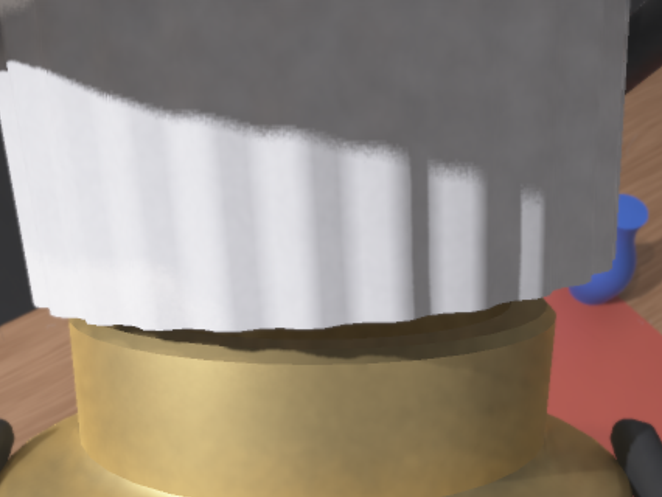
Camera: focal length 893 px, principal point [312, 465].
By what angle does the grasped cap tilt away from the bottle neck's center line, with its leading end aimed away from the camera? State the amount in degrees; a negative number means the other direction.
1
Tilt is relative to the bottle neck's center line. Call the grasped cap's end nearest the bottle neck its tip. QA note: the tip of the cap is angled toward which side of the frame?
Right
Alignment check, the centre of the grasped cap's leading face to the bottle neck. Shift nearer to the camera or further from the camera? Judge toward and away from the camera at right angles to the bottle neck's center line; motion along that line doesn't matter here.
Further
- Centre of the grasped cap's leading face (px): [320, 265]
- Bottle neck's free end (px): [312, 295]
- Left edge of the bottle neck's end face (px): [84, 295]
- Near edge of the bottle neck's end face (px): [310, 349]
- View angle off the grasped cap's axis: 81 degrees
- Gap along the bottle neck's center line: 4.0 mm
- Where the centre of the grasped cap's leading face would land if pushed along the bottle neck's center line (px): [320, 302]
